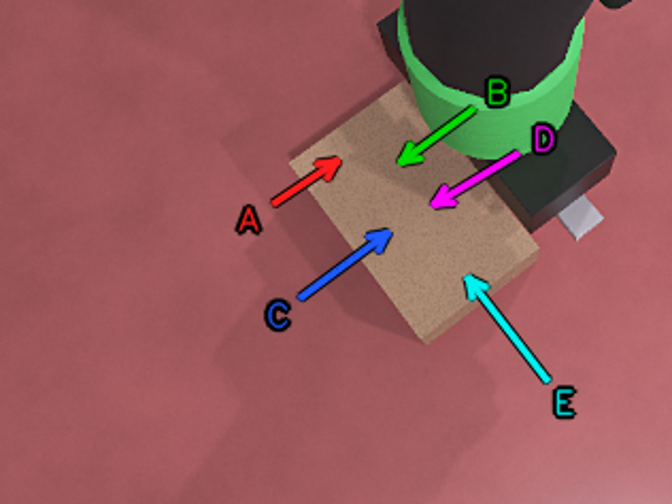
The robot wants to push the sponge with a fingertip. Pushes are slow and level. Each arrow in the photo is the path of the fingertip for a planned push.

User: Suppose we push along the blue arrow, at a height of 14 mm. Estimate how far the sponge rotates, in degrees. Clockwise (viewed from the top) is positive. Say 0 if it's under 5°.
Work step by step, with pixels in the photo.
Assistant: The push goes from [301, 297] to [387, 233].
In the photo, it goes mostly right.
The center of mass is at [415, 212].
The push's line passes through the center of mass.
Pushing right, through the center of mass, slides it with almost no turn.
Answer: 0
